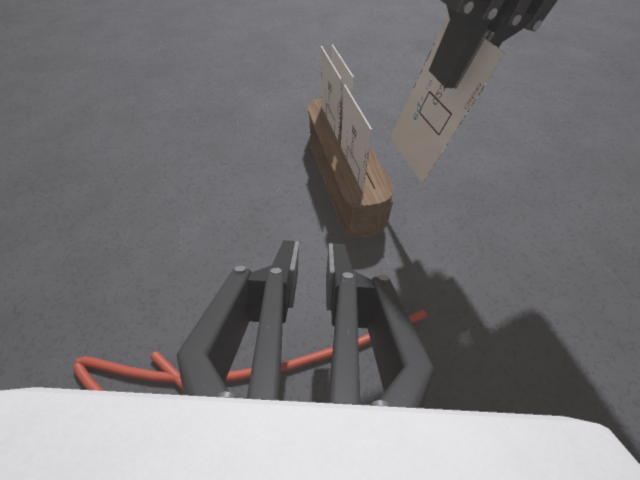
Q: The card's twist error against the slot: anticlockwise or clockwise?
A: The twist error is anticlockwise.

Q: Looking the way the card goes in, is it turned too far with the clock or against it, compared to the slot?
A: Against it

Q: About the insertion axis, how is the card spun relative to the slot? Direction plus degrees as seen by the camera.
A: CCW 3°

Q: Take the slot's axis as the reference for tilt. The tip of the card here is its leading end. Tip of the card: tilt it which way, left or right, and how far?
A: 13° to the right

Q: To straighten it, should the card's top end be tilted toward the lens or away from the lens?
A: Toward the lens, 7 degrees.

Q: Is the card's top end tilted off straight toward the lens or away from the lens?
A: Away from the lens, 7 degrees.

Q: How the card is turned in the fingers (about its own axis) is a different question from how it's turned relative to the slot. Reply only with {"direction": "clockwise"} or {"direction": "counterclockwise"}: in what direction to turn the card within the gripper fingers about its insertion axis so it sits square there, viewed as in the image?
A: {"direction": "clockwise"}

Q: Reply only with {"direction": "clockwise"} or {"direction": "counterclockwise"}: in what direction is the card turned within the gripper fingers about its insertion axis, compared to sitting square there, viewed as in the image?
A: {"direction": "counterclockwise"}

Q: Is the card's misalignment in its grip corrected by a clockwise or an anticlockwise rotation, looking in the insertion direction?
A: Clockwise

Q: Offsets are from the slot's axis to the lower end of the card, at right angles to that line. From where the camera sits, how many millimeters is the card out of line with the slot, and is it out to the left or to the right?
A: 31 mm, to the right

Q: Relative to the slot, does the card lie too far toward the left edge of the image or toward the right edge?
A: It lies too far toward the right edge.
